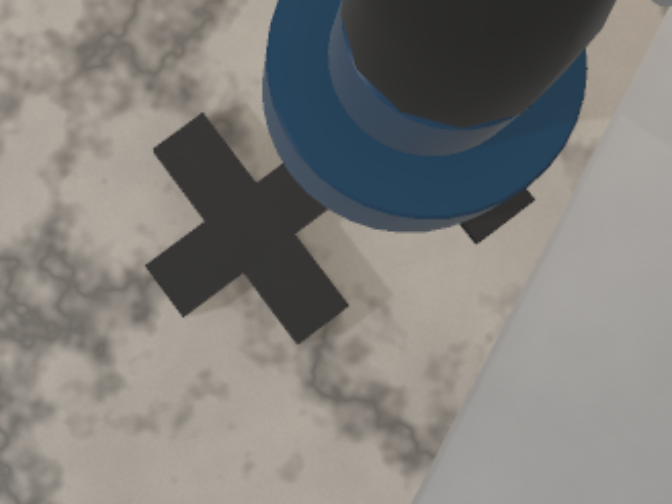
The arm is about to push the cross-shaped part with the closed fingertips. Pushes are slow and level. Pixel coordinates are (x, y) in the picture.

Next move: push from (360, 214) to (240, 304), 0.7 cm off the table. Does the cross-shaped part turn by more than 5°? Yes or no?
Yes
